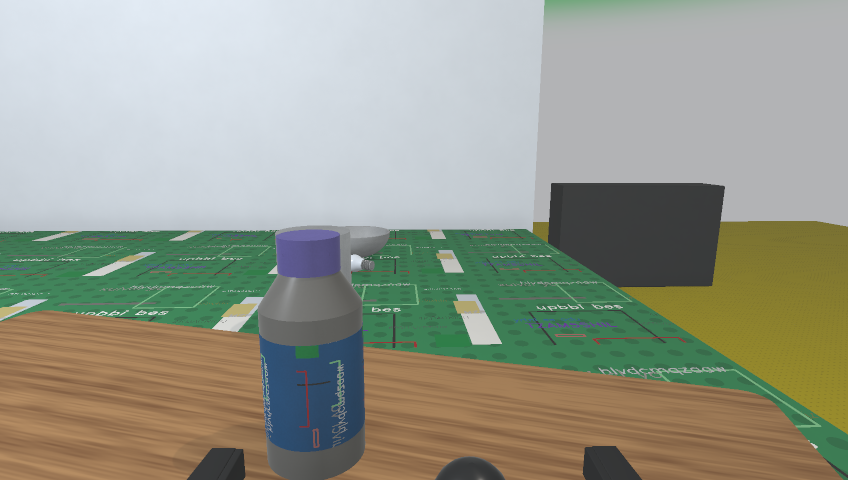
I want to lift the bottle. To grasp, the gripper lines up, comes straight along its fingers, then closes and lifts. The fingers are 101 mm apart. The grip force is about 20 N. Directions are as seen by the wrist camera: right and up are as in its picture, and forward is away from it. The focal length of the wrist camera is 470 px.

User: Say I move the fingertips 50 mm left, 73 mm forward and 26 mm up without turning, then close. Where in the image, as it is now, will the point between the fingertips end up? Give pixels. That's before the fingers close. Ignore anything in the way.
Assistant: (309, 329)

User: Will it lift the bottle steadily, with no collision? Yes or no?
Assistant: Yes

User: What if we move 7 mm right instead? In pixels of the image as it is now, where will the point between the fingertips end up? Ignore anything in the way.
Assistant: (437, 461)
